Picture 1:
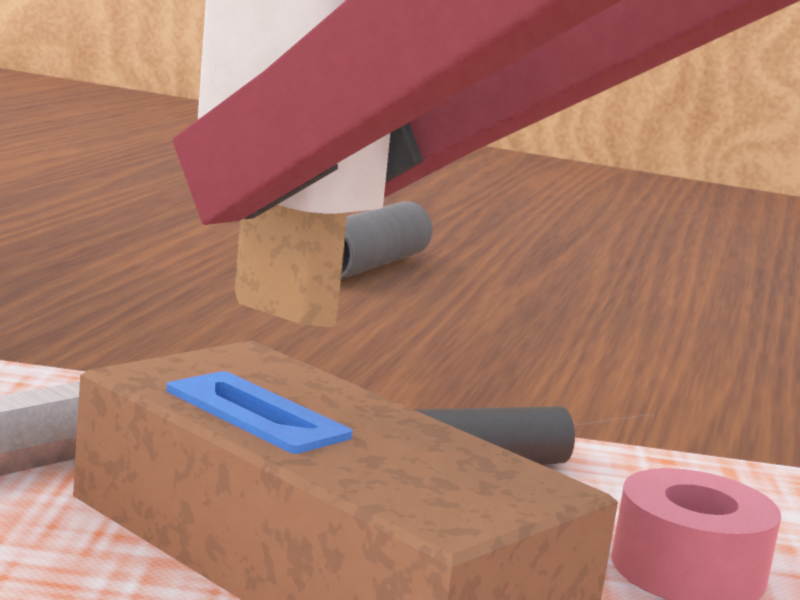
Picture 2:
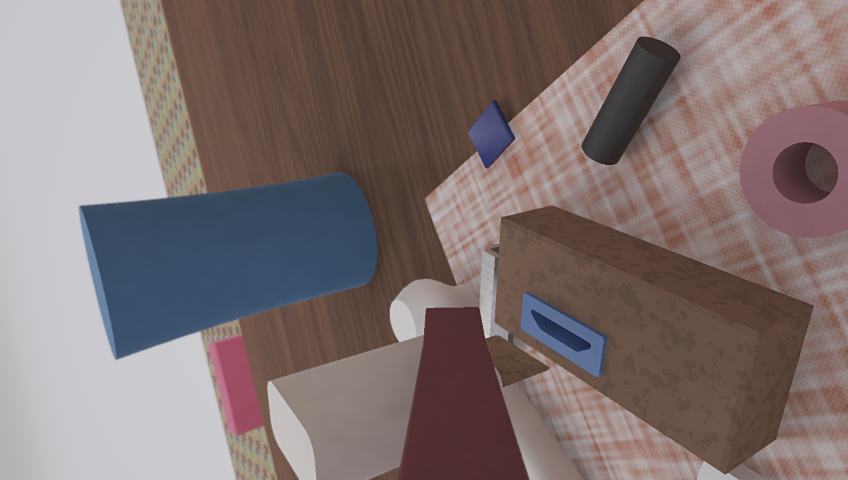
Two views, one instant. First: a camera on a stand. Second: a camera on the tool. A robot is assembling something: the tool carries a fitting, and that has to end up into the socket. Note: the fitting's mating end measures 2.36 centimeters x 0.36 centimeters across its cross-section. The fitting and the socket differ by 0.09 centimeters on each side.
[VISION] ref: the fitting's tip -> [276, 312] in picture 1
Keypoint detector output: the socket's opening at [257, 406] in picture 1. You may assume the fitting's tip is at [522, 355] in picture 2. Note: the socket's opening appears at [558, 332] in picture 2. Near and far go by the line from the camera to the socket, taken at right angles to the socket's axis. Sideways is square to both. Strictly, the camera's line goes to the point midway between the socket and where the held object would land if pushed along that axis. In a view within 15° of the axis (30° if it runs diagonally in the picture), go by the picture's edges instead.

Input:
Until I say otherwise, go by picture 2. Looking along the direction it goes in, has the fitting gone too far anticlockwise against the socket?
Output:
Yes
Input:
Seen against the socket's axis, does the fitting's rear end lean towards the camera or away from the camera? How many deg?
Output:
1° away
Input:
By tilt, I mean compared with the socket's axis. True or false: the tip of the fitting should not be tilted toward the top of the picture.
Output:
False
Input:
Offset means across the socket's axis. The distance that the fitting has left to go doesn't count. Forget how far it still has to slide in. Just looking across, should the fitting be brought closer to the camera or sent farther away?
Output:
farther away
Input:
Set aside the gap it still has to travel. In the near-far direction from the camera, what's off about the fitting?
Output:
It's too near the camera.
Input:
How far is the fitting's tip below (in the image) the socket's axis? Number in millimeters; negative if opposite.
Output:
2
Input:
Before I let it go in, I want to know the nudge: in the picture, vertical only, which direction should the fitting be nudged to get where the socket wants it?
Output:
Up
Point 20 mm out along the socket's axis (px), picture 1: [268, 294]
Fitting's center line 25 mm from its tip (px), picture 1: [289, 163]
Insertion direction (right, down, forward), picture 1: [-0.12, 0.96, 0.26]
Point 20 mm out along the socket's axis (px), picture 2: [510, 351]
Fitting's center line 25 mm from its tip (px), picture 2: [452, 380]
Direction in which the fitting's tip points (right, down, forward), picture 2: [0.85, -0.18, 0.50]
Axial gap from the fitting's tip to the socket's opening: 18 mm
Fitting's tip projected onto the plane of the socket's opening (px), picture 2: [565, 338]
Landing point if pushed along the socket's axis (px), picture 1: [267, 412]
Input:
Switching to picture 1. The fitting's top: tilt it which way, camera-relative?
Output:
Toward the camera.
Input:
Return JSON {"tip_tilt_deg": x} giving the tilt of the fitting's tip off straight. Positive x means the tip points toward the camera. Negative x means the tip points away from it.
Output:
{"tip_tilt_deg": 2}
